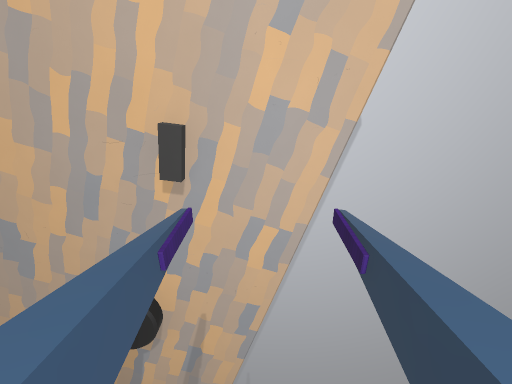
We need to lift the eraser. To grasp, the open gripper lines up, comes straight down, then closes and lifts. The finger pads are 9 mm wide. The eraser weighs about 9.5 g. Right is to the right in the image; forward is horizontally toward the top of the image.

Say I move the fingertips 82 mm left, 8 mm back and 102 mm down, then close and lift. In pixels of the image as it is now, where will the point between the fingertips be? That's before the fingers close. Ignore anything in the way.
(176, 172)

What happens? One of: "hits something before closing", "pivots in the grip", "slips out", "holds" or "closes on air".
holds

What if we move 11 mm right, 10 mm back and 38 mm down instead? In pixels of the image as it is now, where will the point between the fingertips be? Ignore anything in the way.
(278, 202)

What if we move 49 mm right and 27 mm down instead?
(340, 196)

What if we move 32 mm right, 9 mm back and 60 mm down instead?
(303, 190)

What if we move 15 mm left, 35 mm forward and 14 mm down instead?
(234, 142)

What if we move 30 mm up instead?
(262, 248)

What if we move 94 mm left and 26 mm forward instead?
(73, 165)

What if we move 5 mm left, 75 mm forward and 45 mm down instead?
(254, 66)

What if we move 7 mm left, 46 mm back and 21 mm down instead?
(250, 259)
